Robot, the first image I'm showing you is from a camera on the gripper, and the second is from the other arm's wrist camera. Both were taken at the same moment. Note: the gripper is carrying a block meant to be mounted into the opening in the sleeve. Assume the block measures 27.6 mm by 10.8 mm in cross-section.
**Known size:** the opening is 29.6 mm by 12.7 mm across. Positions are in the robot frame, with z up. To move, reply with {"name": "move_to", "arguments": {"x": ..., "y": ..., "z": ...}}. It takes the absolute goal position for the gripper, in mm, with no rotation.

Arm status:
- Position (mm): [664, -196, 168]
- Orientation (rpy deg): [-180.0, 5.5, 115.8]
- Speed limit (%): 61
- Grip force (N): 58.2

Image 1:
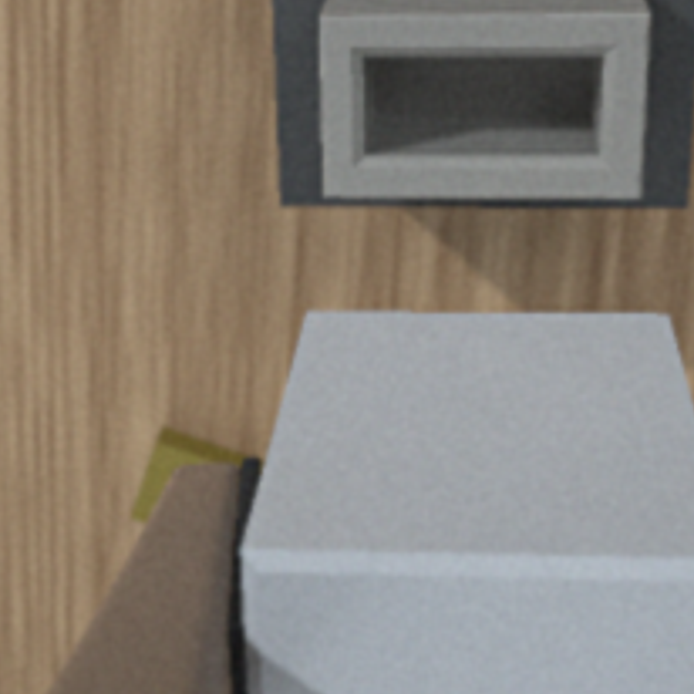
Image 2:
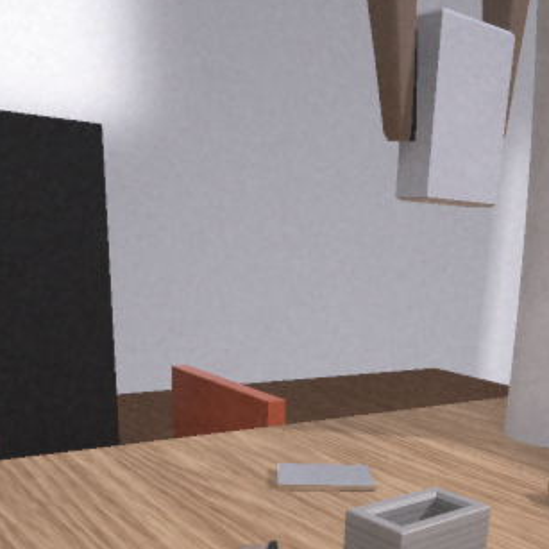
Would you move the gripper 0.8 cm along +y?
{"name": "move_to", "arguments": {"x": 664, "y": -188, "z": 168}}
